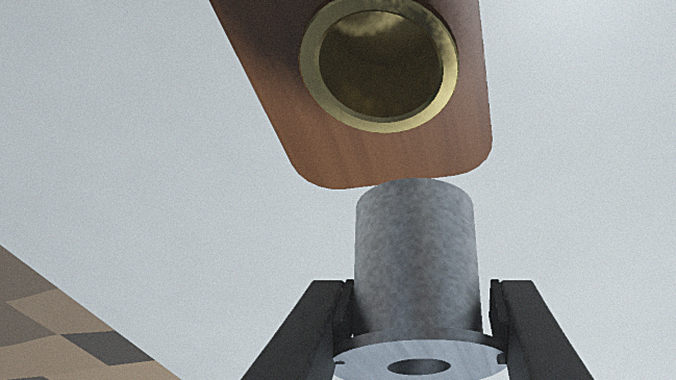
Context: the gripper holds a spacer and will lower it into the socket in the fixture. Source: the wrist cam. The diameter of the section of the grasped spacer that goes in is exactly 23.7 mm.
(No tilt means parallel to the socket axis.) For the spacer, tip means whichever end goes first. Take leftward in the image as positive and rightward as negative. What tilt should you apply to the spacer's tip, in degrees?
-3°
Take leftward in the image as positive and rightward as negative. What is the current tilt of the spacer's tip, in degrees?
3°
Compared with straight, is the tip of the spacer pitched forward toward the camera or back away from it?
The tip is pitched forward toward the camera.
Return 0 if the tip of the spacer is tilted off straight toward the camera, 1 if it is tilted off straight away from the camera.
0
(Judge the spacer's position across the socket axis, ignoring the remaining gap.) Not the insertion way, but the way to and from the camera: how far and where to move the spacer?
12 mm closer to the camera
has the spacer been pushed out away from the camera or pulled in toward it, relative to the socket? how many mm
pushed out away from the camera, 12 mm
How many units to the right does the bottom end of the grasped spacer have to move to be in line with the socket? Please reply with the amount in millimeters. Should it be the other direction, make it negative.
-9
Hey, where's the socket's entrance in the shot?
(379, 71)
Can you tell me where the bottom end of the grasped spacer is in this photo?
(414, 210)
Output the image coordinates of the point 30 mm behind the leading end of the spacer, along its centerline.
(418, 354)
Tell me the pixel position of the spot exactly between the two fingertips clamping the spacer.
(422, 297)
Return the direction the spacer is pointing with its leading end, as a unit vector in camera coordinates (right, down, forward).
[-0.04, -0.90, 0.43]
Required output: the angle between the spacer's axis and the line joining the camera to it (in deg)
59°
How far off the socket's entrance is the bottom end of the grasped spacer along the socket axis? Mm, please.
29 mm
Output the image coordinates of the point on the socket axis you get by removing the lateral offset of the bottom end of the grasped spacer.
(370, 164)
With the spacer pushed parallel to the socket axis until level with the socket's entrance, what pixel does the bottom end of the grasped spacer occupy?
(417, 119)
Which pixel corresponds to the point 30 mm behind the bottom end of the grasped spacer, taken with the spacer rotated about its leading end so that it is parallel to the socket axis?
(411, 341)
